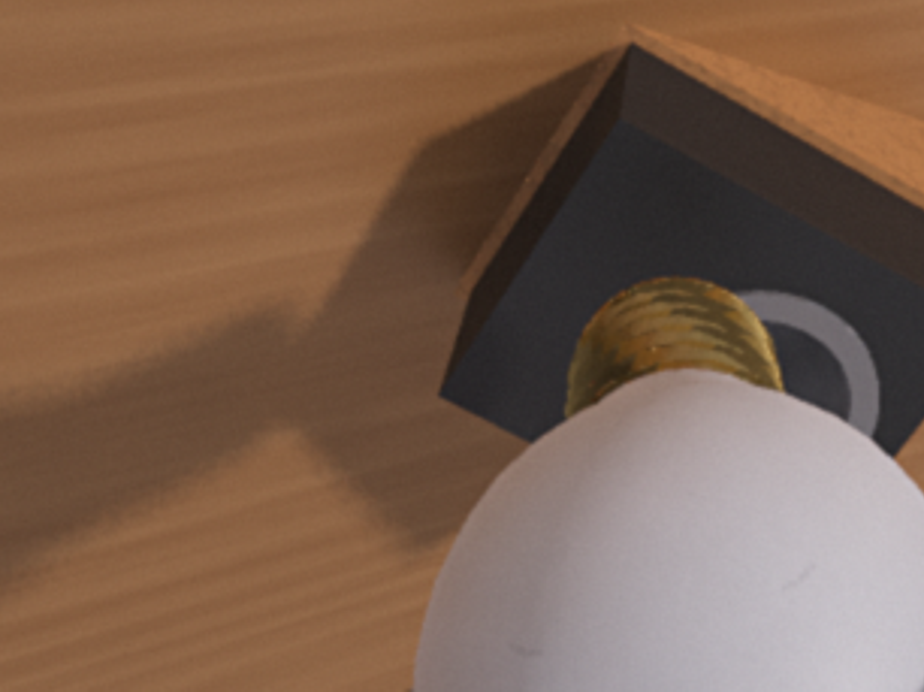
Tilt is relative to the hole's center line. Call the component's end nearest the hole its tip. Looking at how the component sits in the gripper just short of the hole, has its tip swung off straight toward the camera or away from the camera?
Its tip has swung 9° away from the camera.

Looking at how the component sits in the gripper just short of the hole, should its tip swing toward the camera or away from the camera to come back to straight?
Its tip should swing 9° toward the camera.

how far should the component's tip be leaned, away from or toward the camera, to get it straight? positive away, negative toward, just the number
-9°

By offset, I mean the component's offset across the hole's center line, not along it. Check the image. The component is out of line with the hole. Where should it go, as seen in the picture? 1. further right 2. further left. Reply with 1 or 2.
1

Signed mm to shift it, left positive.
-11 mm

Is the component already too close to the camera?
Yes

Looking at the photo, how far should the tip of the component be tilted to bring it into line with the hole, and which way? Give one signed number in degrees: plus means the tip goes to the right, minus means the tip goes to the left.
4°

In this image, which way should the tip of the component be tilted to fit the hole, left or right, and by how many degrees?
Right, 4 degrees
